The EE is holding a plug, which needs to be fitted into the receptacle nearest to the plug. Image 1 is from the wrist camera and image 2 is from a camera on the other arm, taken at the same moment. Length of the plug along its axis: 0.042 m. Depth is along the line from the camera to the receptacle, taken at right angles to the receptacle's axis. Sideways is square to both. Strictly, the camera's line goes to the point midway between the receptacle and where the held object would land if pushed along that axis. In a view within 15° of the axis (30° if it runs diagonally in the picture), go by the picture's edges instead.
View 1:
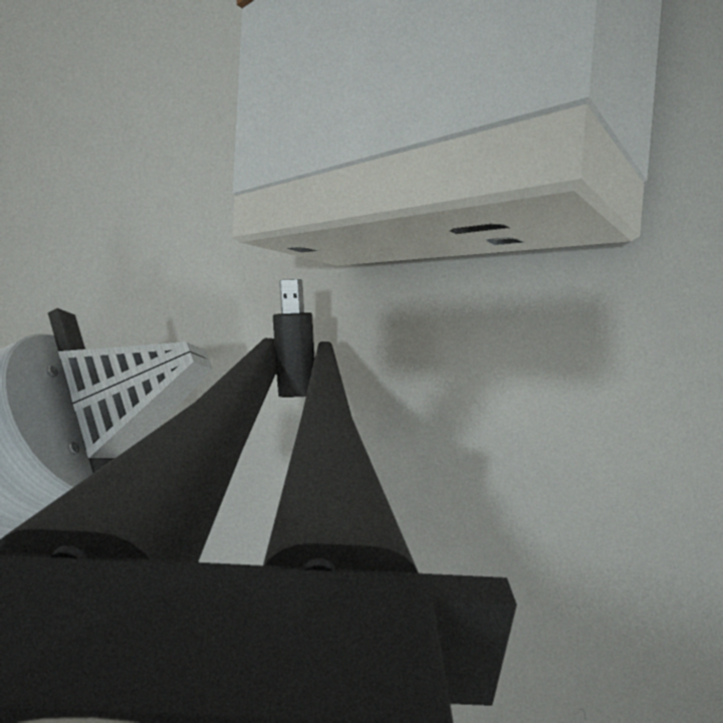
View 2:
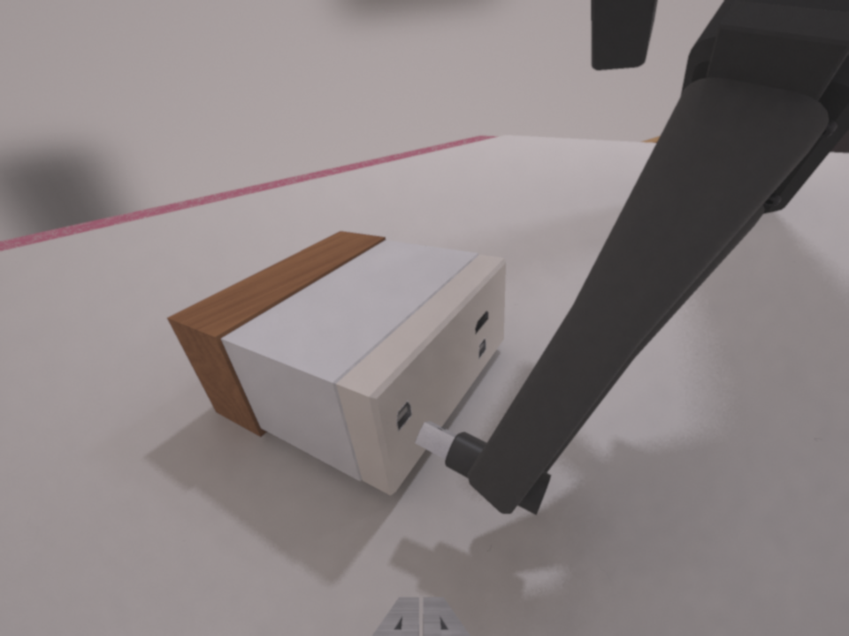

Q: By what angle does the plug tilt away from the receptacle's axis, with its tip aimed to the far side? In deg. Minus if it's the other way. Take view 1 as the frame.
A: -5

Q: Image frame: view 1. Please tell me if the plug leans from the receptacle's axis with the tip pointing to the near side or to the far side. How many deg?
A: near side, 5°

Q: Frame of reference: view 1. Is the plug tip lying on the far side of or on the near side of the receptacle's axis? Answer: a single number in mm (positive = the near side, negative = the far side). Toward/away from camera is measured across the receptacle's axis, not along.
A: -3

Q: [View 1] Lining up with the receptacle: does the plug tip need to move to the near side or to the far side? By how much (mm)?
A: near side, 3 mm

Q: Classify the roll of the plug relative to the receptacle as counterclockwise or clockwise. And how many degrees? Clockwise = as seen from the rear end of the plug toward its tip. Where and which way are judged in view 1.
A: clockwise, 42°

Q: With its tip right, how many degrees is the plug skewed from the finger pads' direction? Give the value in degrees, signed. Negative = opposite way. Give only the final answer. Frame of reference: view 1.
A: -6

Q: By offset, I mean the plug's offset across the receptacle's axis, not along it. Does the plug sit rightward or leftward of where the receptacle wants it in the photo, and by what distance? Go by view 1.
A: Leftward, 3 mm

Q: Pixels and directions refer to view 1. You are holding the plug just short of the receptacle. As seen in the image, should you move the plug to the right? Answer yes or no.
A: Yes

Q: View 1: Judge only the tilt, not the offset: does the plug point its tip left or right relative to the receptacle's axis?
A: left

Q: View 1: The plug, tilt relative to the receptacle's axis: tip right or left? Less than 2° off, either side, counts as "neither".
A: left
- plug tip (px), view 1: [290, 279]
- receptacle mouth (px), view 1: [301, 249]
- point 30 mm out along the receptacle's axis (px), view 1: [296, 334]
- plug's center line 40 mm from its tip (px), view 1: [297, 389]
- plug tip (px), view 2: [422, 431]
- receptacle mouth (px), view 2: [403, 414]
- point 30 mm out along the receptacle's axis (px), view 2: [480, 445]
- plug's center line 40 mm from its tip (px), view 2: [538, 491]
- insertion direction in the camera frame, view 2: [-0.85, -0.21, 0.48]
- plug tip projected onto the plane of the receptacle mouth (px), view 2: [397, 420]
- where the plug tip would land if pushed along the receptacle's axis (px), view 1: [292, 250]
